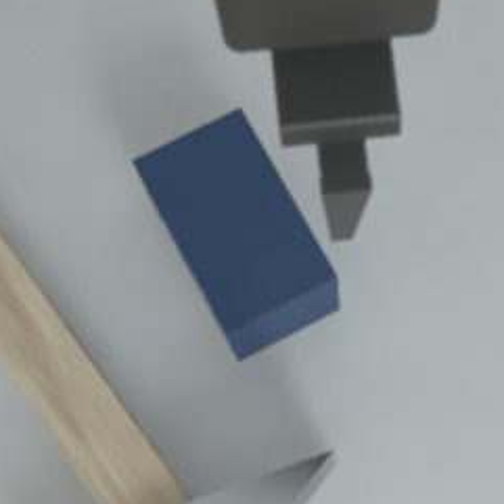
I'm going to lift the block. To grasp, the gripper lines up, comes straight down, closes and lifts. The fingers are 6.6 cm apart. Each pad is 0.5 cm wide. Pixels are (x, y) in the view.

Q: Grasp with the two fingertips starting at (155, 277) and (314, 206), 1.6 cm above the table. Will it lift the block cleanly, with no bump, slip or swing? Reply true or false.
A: true
